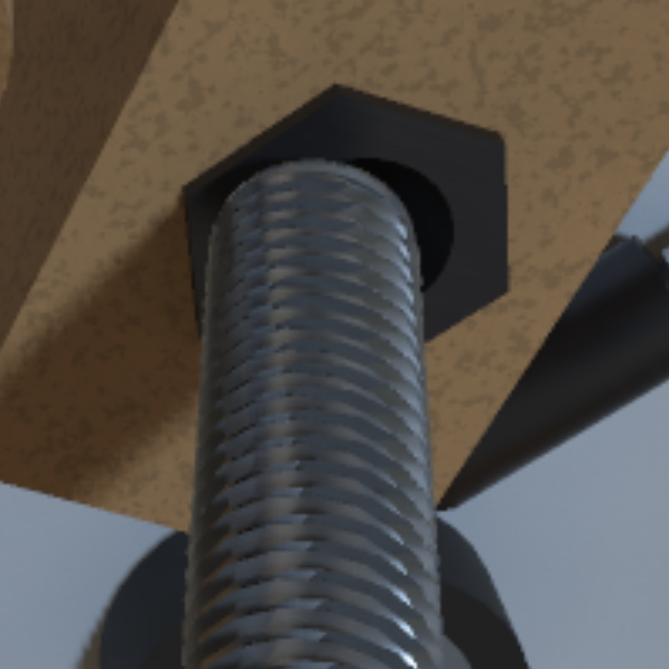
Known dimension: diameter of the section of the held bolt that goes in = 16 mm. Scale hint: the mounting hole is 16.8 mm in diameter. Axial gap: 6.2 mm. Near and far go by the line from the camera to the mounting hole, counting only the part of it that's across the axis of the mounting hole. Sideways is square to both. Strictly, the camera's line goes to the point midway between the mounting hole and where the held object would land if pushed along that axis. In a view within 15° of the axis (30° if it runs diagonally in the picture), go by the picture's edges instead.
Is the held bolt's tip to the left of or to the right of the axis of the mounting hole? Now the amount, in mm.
left, 2.5 mm
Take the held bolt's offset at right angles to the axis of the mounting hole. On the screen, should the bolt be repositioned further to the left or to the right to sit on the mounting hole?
It should be repositioned further to the right.
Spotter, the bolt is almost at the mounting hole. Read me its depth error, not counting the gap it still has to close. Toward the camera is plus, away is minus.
+6.3 mm
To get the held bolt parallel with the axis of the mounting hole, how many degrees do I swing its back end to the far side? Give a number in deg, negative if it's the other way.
7.4
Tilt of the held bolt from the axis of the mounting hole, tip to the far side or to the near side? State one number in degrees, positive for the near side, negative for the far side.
-7.4
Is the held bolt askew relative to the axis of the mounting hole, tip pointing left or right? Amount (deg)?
right, 11.3°
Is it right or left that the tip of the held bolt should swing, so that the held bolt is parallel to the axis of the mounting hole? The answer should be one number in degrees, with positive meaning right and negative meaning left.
-11.3
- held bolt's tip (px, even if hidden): (312, 241)
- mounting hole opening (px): (349, 245)
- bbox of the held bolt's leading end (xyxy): [218, 162, 408, 318]
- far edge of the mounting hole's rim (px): (381, 319)
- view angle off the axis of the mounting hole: 36.8°
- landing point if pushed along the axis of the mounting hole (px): (294, 199)
